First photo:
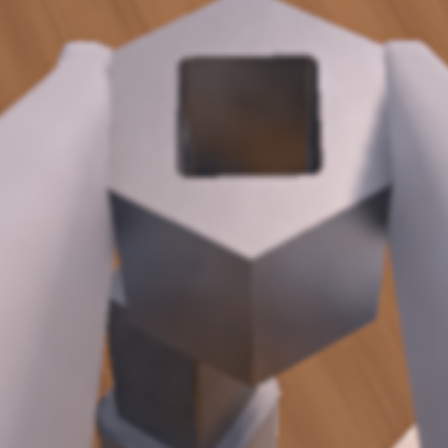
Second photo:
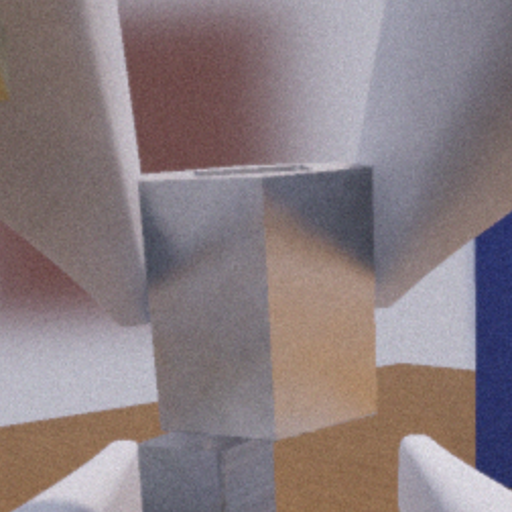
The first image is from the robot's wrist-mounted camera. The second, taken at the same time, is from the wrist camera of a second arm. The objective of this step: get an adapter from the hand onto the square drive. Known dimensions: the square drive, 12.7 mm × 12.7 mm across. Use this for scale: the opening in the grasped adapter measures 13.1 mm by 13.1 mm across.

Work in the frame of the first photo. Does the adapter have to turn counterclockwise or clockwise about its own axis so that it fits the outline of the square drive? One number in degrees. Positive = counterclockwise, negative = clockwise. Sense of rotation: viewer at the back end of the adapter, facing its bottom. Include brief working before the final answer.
Across its bottom, its midline runs from (130, 261) to (372, 256)
Matched to the square drive, that would run from (152, 201) to (354, 319)
So it's rolled about 34° counterclockwise
Answer: -34
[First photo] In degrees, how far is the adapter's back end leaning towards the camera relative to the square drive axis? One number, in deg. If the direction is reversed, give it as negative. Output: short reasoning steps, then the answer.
If it were straight, the adapter would be seen about 34° from end-on
It's seen about 28° from end-on
Its back end leans 34 - 28 = 6° closer to the camera, so its bottom points farther from the camera
Answer: +6
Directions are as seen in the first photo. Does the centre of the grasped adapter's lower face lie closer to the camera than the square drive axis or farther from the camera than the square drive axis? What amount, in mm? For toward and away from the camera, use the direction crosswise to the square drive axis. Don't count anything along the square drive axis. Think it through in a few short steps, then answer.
The first photo: bottom at (251, 259), square drive at (181, 276)
The second photo: bottom at (264, 405), square drive at (205, 437)
Let g be the gap along the axis, d the offset away from the first photo's camera, and s the offset to the right in the first photo
s ≈ 7.4 mm
In the first photo it looks 1.4 mm out along the axis: 0.56 g + 0.83 d - 0.03 s = 1.4
In the second photo it looks 3.5 mm out along the axis: 0.98 g + 0.2 d = 3.5
Solving: g = 3.7 mm, d = -0.5 mm
Answer: 0.5 mm closer
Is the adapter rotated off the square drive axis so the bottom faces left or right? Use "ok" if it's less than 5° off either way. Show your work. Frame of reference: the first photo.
Bottom at (251, 259)
20 mm back along its center line: (249, 160)
If it were straight, that would be at (252, 139)
The difference has a component of 3.7 px left
At about 10.53 px/mm, that's 3.7 / 10.53 = 0.4 mm
Its back end leans asin(0.4 / 20) = 1° that way, so its bottom points right
Answer: ok
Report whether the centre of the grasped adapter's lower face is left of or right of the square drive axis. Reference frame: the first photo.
right
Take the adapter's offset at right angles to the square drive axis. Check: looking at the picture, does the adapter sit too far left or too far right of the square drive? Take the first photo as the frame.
Too far right
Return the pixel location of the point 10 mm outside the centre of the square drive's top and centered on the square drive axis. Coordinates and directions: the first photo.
(178, 220)
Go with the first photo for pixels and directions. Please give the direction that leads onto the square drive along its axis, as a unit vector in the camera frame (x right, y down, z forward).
[0.00, 0.67, 0.74]
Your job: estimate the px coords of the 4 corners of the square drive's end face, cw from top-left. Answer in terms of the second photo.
(133, 445), (191, 425), (275, 430), (222, 451)
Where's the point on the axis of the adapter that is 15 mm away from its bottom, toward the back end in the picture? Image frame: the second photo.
(257, 283)
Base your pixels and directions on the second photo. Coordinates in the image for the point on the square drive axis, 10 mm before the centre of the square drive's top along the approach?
(200, 357)
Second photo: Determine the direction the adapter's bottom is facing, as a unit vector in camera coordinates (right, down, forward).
[0.05, 0.95, 0.31]
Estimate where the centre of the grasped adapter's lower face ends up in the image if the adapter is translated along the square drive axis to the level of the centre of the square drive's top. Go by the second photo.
(265, 434)
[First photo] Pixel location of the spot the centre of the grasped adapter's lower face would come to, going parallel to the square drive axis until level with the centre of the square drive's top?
(251, 278)
